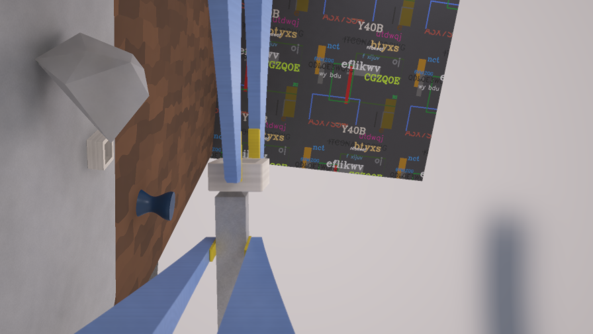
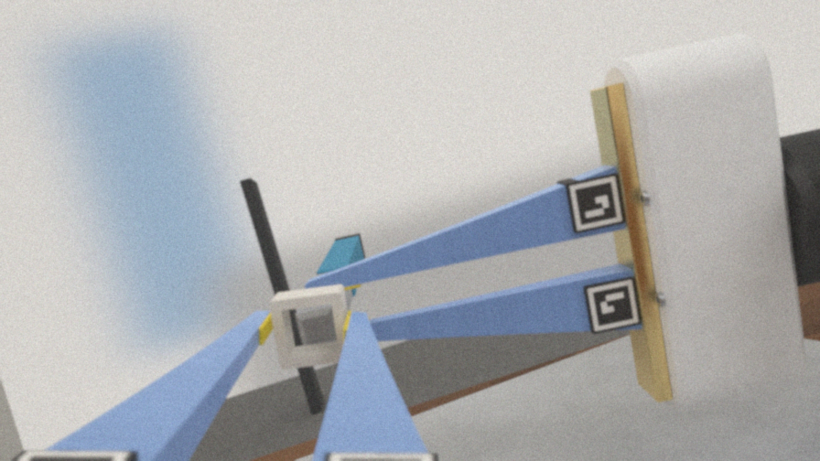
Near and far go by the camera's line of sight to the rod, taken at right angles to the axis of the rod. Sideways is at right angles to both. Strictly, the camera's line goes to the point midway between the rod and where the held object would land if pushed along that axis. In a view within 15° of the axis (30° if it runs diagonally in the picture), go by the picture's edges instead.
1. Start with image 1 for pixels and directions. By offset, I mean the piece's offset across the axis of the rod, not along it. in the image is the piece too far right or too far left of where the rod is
too far right
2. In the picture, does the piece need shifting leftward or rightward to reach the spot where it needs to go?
It needs shifting leftward.
